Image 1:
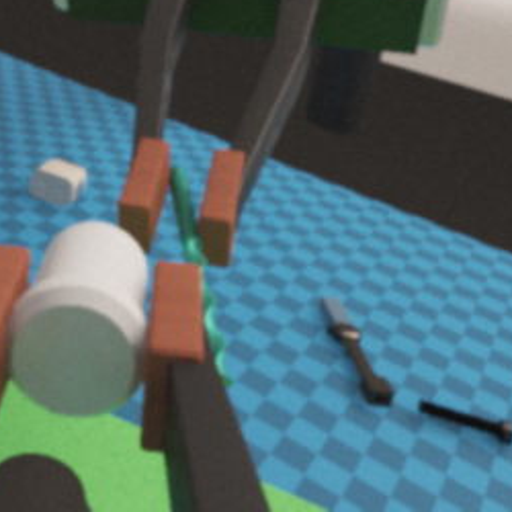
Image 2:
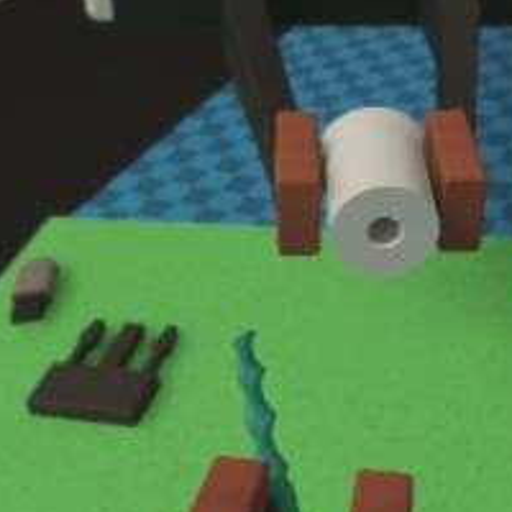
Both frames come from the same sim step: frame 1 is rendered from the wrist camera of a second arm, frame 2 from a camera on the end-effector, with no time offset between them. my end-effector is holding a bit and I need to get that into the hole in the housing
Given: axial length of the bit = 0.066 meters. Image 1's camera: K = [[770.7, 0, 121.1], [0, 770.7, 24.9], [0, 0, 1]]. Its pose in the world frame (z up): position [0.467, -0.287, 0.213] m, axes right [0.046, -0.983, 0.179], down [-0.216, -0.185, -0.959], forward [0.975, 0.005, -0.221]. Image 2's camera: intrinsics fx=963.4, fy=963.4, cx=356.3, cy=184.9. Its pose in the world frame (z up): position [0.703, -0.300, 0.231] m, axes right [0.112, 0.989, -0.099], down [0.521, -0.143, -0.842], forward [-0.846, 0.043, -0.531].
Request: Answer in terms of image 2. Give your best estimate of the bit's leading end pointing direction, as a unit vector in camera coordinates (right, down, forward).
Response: [-0.22, -0.39, 0.89]
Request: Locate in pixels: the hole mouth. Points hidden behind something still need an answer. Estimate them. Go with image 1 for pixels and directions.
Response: (94, 271)
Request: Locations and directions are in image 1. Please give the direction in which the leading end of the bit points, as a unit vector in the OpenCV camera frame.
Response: [0.05, 0.35, -0.93]
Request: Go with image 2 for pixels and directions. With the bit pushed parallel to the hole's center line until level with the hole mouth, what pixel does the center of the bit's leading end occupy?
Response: (244, 328)
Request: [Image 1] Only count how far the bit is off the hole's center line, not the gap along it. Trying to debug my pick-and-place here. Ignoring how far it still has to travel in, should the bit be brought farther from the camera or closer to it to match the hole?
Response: Closer
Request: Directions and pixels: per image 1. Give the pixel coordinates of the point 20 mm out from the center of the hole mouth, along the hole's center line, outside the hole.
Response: (107, 218)
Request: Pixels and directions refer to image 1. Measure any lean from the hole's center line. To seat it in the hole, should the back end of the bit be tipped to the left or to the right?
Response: right
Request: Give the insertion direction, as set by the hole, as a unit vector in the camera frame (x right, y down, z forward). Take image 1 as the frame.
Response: [-0.09, 0.19, -0.98]
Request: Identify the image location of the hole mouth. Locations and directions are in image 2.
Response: (385, 232)
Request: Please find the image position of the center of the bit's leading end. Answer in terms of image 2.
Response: (244, 338)
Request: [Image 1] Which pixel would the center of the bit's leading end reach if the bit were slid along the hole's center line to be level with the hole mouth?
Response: (222, 389)
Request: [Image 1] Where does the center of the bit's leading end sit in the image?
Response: (222, 380)
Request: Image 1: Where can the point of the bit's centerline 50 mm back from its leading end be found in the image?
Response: (184, 209)
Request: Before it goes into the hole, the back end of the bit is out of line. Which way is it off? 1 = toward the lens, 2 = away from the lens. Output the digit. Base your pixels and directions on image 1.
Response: 1
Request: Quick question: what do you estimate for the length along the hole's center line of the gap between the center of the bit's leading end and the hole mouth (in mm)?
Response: 2.4 mm
